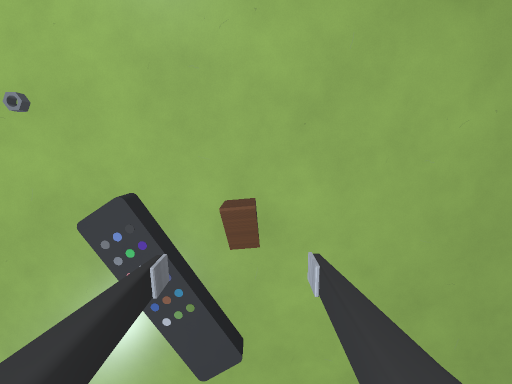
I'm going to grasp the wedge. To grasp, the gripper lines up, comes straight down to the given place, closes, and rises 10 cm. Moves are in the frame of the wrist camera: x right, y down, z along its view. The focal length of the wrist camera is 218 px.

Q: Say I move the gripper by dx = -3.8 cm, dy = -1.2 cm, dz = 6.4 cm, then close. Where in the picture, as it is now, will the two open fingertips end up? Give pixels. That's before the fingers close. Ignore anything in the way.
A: (153, 223) and (240, 222)

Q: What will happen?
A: A finger hits the wedge on the way in.

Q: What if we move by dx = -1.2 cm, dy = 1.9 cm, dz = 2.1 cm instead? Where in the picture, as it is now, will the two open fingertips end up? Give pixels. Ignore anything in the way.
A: (162, 286) and (278, 285)

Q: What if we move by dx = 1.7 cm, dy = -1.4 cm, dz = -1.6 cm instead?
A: (193, 247) and (356, 245)

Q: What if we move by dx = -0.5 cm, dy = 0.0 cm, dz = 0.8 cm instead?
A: (165, 261) and (295, 260)

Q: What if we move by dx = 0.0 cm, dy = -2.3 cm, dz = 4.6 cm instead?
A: (194, 211) and (292, 209)
